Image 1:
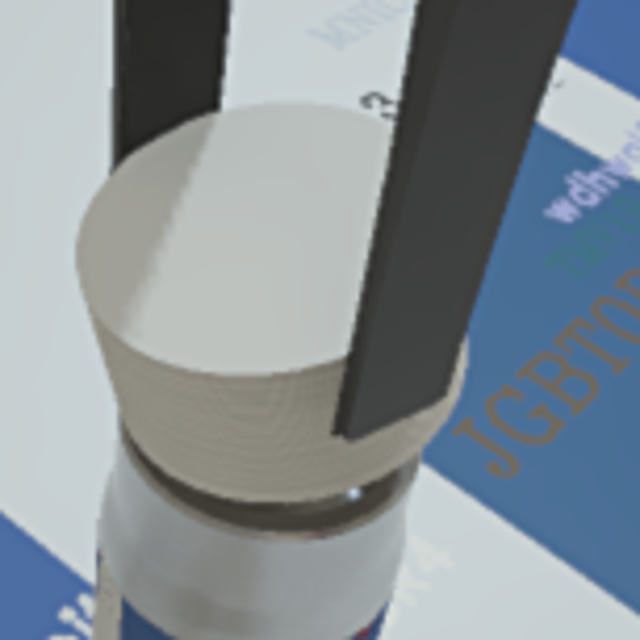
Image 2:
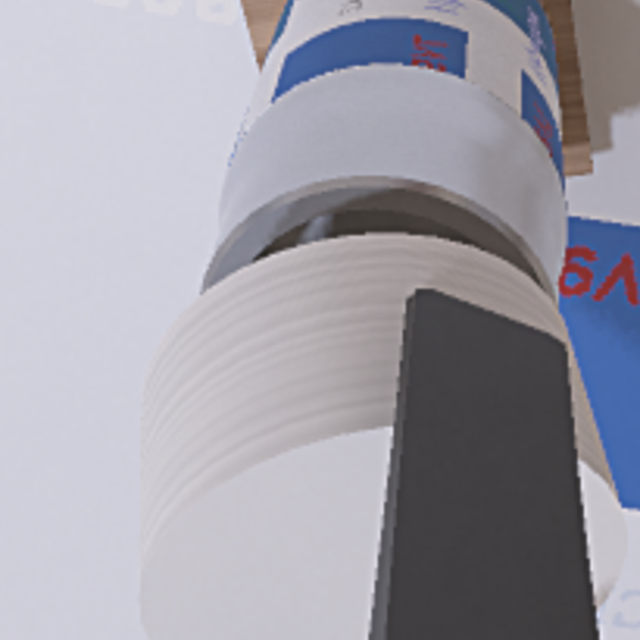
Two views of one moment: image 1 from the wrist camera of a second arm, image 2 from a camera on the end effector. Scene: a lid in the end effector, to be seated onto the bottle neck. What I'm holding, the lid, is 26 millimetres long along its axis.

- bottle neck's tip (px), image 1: (272, 417)
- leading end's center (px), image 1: (289, 360)
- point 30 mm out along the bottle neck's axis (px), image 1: (300, 259)
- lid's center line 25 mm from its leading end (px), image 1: (265, 231)
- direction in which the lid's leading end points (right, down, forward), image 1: [0.22, 0.60, 0.77]
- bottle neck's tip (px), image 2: (378, 336)
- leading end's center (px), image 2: (362, 392)
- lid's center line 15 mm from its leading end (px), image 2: (377, 498)
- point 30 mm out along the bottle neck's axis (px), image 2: (355, 513)
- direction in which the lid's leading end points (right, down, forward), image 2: [-0.18, -0.64, 0.74]
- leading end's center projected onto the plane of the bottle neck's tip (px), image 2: (370, 333)
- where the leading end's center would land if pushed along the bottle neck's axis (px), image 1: (279, 415)
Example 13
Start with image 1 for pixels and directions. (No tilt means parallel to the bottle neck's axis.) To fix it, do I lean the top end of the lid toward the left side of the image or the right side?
Right side
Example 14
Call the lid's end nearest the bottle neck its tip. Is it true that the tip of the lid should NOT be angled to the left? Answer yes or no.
no
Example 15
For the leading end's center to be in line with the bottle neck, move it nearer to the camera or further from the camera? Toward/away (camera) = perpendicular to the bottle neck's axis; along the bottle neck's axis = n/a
nearer
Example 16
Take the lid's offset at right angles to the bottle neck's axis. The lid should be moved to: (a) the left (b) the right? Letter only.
a
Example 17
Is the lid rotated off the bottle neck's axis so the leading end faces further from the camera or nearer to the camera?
further
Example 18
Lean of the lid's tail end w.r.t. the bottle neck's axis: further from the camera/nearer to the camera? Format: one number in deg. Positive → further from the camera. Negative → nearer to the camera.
-6.5
